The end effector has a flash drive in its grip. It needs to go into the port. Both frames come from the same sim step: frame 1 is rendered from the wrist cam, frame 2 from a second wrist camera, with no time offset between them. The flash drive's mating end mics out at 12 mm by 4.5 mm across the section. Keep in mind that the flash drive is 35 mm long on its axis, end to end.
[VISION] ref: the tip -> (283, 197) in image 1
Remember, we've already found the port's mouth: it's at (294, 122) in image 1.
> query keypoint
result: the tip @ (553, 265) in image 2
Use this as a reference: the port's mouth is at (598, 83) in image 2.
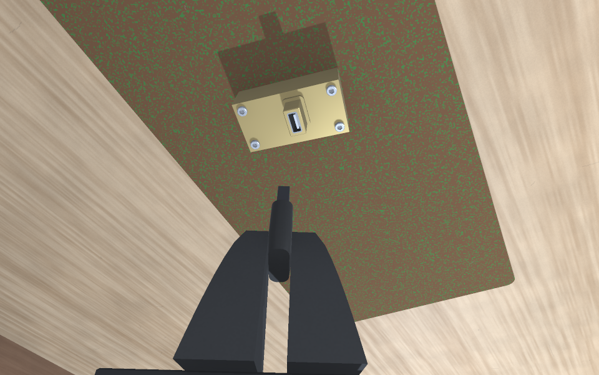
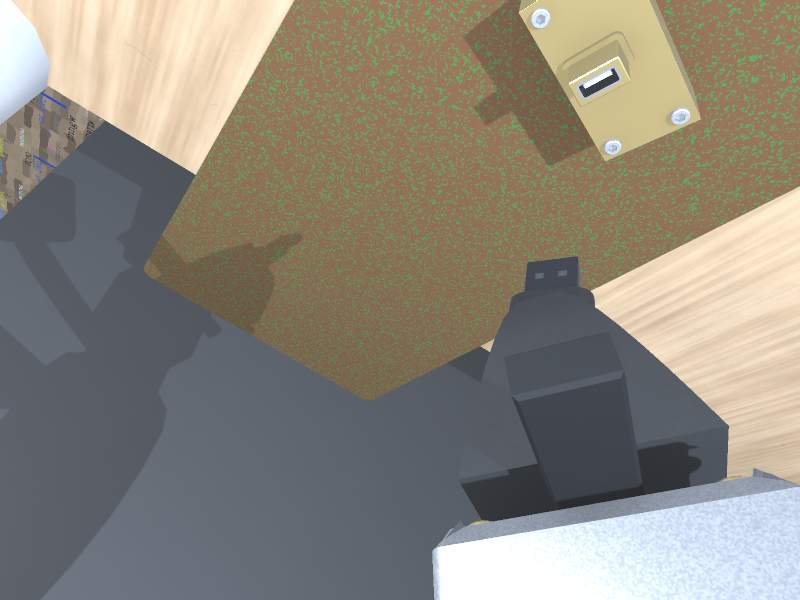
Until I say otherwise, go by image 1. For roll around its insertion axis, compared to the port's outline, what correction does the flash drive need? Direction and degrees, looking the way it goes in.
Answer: Counterclockwise 17.0°
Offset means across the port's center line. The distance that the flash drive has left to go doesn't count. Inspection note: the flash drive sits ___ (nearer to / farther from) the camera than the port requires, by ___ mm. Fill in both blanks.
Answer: Nearer to, 11 mm
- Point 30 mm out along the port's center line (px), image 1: (290, 147)
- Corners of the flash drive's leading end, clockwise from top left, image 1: (278, 185), (289, 185), (289, 209), (278, 209)
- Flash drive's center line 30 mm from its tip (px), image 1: (279, 255)
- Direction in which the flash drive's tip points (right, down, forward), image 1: [0.01, -0.60, 0.80]
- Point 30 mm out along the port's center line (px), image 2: (600, 131)
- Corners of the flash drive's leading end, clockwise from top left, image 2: (527, 261), (577, 255), (580, 269), (530, 275)
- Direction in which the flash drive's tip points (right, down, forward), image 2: [0.23, -0.71, 0.67]
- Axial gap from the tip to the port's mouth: 89 mm
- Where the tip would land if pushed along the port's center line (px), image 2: (564, 85)
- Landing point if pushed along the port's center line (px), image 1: (299, 105)
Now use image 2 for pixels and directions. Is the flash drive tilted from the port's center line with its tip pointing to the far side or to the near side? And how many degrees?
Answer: Far side, 3.3°
